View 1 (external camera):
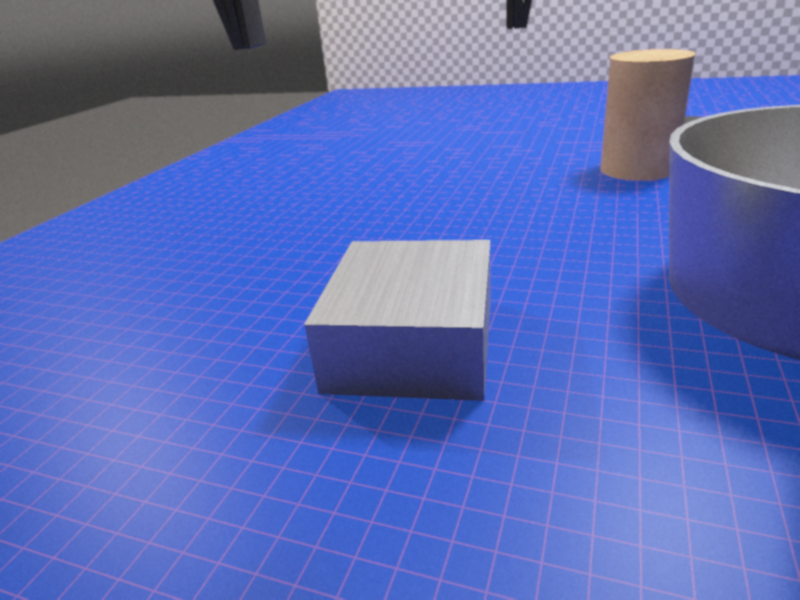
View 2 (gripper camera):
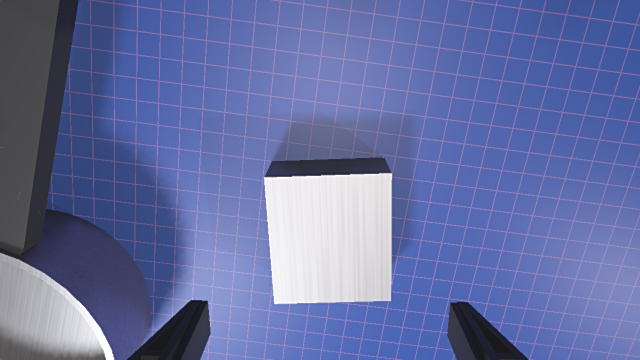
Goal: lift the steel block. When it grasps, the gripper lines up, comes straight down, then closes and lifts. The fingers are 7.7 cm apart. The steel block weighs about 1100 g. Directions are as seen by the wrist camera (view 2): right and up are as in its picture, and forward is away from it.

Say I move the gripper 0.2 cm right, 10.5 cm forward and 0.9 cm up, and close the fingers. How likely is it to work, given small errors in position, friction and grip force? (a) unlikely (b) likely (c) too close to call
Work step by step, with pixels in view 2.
Open fingertips: (258, 243) and (398, 244)
Their height above the table: 1.8 cm
Way in: clear.
The fingers overlap it by 1.4 cm from their tips.
Width at the pads: 6.3 cm
Once gripped, the pads press on it head-on.
Weight: about 1100 g
Center of mass: (330, 229), 0.8 cm horizontally from the middle of where it's gripped
The pads can hold that.
Answer: b

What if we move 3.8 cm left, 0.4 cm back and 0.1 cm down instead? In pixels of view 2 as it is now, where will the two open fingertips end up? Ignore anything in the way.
(87, 325) and (331, 327)

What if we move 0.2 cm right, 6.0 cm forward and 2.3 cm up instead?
(244, 228) and (414, 228)
